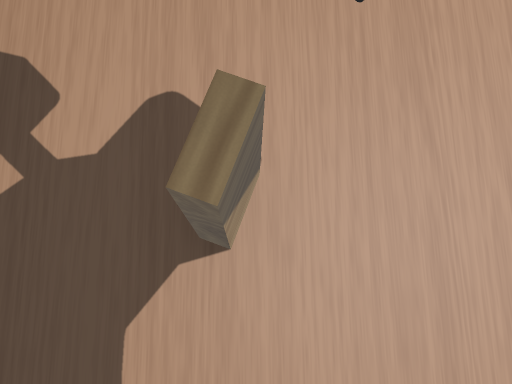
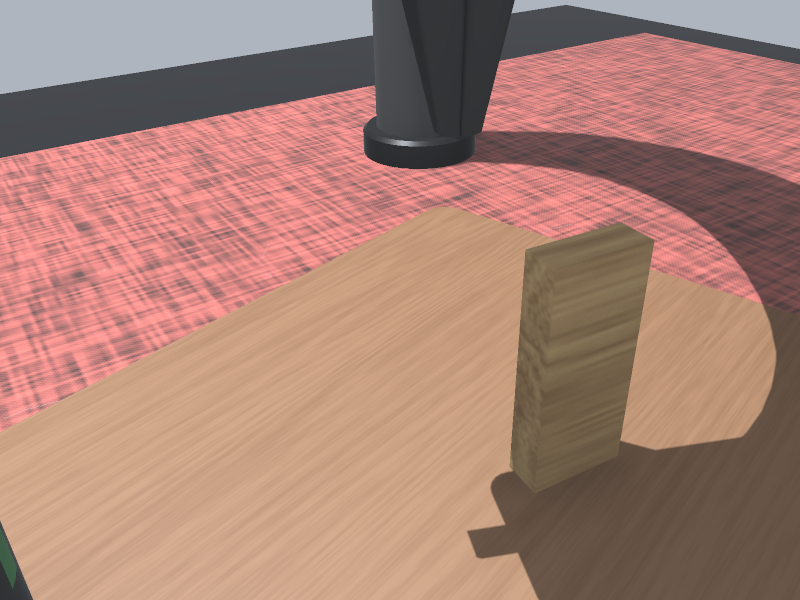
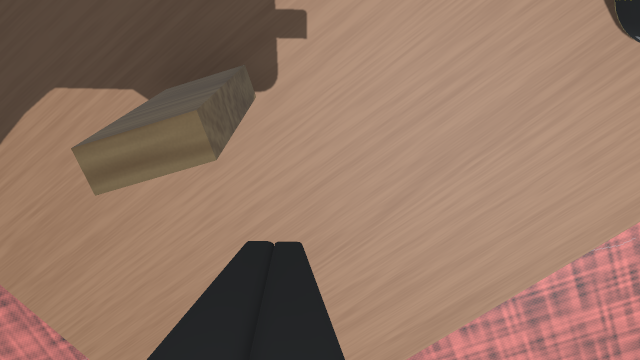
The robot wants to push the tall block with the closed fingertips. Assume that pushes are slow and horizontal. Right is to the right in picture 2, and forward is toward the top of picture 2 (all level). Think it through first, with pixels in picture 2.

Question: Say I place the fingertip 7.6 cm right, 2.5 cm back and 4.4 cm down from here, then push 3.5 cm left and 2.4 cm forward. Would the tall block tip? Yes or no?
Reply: Center of mass: [576, 363]
Path: [706, 293] to [576, 259]
The push is 8.8 cm up, and the edge of the base is 0.9 cm past the center of mass.
Tipping takes table friction over about 0.1, and most tables have more.
Answer: Yes
